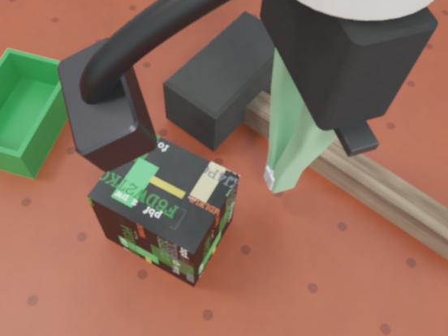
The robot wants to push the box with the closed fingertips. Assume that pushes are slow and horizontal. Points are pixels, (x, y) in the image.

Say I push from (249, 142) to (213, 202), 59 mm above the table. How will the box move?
It slides, and turns clockwise by about 30° (seen from above).
